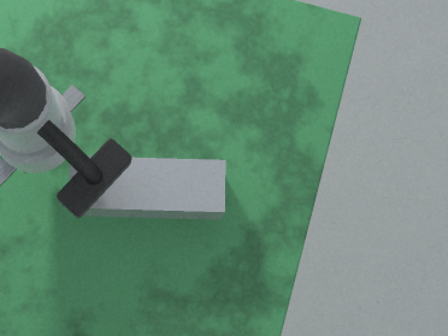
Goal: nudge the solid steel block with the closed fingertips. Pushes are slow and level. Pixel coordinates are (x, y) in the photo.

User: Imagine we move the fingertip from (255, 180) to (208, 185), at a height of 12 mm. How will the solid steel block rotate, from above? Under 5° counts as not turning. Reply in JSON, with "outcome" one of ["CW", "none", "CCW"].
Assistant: {"outcome": "none"}
